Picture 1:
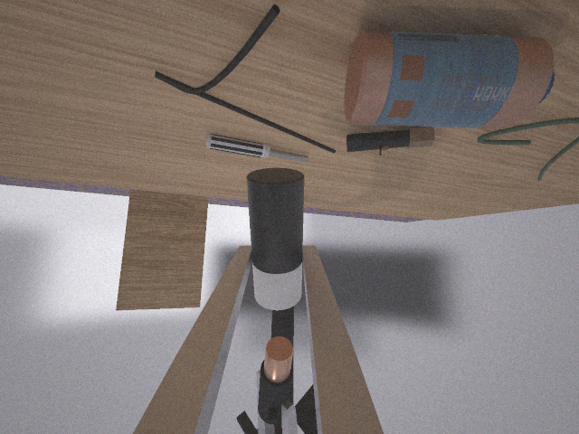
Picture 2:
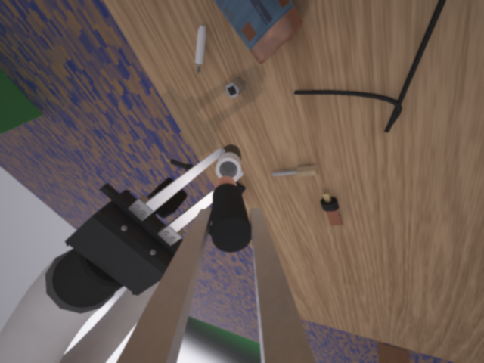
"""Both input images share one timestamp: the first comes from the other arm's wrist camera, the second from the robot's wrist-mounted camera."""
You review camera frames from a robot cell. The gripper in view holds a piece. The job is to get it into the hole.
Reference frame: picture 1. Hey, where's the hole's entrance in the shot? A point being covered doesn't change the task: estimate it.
[278, 293]
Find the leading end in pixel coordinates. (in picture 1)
[279, 348]
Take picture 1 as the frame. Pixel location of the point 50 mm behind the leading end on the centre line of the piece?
[272, 404]
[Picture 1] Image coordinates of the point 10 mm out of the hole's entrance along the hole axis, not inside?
[278, 311]
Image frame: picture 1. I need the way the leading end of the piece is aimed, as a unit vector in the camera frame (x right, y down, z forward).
[0.09, -0.88, -0.47]
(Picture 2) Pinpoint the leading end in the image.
[225, 185]
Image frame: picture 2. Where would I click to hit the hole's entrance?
[228, 169]
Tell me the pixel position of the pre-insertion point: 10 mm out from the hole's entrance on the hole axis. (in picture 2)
[227, 174]
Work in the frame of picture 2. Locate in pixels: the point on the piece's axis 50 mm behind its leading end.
[231, 232]
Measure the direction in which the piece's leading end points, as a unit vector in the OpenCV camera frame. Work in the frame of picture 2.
[-0.12, -0.37, 0.92]
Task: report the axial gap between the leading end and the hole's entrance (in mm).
32.5 mm
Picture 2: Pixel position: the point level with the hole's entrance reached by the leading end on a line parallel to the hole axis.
[228, 169]
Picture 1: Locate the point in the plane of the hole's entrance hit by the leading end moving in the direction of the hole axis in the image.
[278, 293]
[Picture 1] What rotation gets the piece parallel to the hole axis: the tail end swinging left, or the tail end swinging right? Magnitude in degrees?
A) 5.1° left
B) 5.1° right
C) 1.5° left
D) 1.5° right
B
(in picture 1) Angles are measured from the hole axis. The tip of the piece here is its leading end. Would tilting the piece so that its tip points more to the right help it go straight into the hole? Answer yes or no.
no
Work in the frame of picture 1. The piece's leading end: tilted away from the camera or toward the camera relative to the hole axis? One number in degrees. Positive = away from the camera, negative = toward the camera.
-4.2
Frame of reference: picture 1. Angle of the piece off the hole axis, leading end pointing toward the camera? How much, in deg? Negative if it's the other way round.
4.2
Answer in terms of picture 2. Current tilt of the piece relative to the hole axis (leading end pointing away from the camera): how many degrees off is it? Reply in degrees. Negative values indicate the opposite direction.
-0.3
